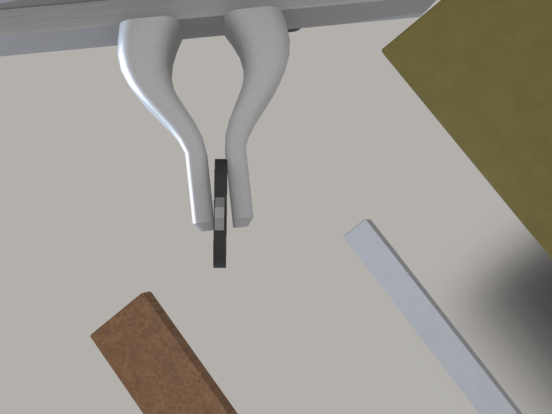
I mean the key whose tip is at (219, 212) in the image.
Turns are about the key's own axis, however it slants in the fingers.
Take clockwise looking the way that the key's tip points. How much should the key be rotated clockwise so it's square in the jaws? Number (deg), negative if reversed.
7

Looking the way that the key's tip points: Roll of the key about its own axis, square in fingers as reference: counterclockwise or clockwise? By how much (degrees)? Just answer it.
7° counterclockwise

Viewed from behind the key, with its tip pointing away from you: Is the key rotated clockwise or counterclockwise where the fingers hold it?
Counterclockwise
